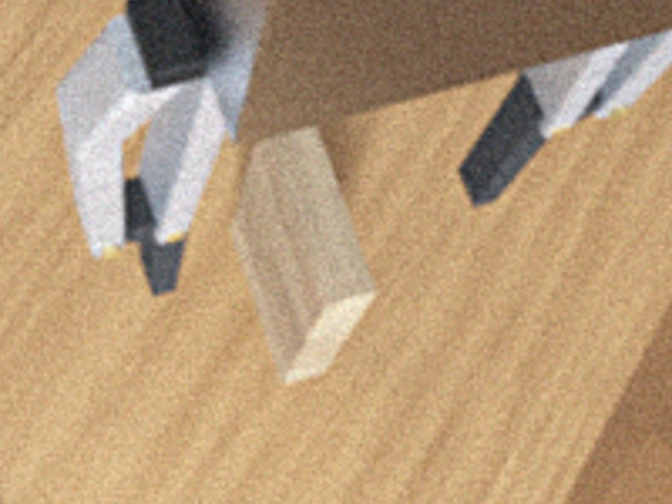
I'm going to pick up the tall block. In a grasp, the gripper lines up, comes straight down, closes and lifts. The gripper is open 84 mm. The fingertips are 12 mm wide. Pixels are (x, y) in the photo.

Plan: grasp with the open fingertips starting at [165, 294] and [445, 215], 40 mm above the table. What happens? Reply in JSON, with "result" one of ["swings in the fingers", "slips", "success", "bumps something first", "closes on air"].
{"result": "success"}
